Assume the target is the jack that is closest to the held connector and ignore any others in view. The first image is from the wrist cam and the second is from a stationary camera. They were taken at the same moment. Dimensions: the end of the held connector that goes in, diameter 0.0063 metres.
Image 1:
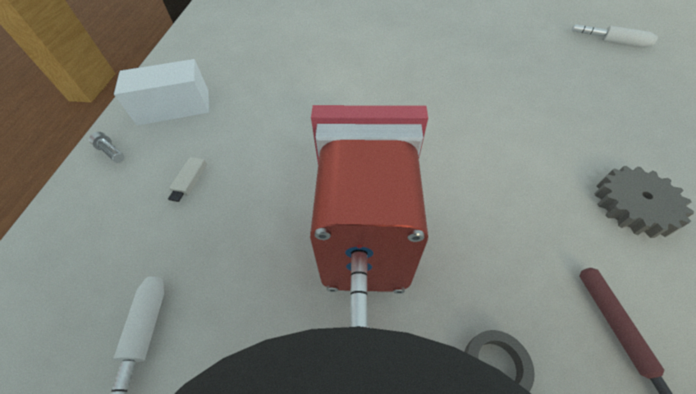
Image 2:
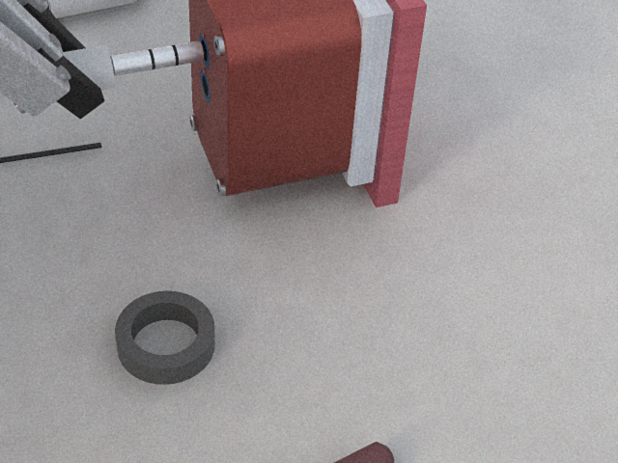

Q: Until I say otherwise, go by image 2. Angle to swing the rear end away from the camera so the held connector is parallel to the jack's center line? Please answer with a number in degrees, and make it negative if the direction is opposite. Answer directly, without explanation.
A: 0.3

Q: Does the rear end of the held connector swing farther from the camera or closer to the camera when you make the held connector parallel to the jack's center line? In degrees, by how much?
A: Farther, 0.3 deg
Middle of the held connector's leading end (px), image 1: (359, 253)
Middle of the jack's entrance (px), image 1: (359, 253)
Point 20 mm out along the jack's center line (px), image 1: (358, 302)
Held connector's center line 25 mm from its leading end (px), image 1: (358, 316)
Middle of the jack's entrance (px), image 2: (204, 50)
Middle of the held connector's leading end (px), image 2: (204, 50)
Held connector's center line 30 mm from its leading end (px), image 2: (109, 66)
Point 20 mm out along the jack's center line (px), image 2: (142, 61)
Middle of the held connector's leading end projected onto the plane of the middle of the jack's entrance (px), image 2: (204, 50)
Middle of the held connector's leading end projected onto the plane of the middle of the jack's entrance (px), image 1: (359, 252)
